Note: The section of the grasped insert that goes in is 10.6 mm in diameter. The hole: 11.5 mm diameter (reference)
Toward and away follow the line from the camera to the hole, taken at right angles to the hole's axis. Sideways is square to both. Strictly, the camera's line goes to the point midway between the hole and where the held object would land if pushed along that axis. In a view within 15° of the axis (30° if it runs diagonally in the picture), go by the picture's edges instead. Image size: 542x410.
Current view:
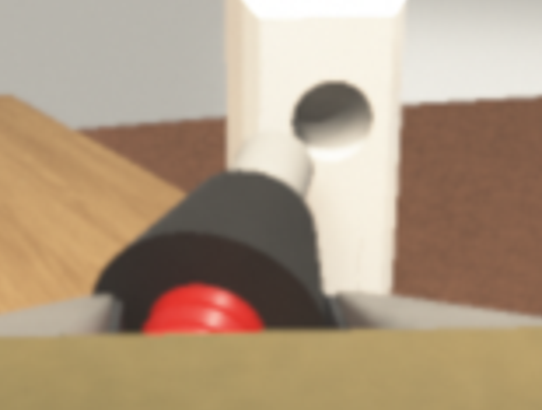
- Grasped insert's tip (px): [276, 163]
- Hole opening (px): [332, 120]
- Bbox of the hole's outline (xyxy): [291, 80, 373, 159]
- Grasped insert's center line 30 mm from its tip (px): [222, 297]
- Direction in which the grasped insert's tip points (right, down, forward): [0.24, -0.60, 0.76]
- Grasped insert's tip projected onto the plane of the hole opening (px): [273, 154]

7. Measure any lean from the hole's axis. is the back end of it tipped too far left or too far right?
left

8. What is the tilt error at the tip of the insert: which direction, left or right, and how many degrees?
Right, 22°

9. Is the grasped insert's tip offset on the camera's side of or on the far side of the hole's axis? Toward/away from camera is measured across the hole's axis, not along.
Far side

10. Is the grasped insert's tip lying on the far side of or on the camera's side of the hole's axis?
Far side

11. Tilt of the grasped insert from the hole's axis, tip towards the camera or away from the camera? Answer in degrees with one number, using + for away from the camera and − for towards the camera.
-2

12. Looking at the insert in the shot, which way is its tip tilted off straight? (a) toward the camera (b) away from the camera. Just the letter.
a
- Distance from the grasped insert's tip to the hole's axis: 9 mm
